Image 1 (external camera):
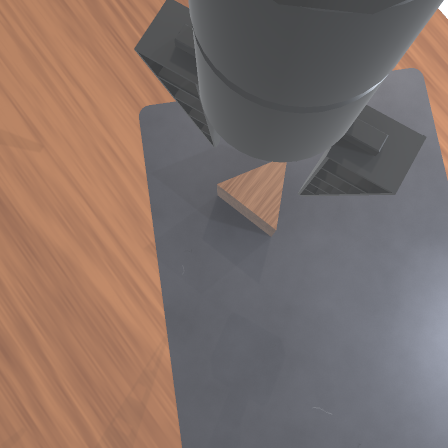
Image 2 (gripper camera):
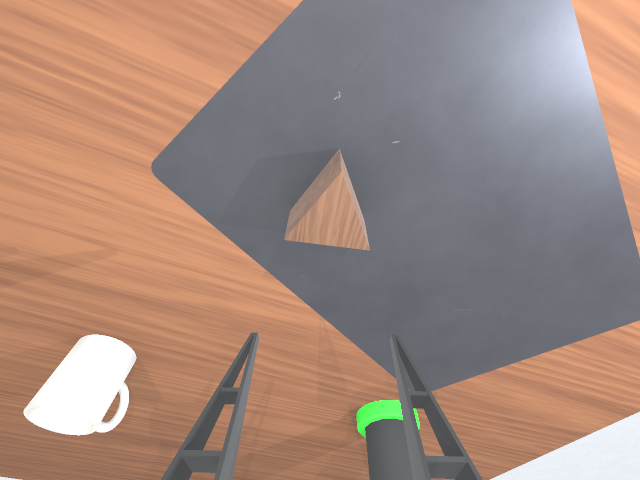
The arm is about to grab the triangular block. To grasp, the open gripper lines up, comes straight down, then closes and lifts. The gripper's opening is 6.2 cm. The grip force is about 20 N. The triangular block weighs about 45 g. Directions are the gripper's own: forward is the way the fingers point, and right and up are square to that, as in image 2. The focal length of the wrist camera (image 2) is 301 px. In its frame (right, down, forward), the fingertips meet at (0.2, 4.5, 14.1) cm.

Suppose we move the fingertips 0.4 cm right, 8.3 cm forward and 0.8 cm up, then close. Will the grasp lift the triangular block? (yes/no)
no
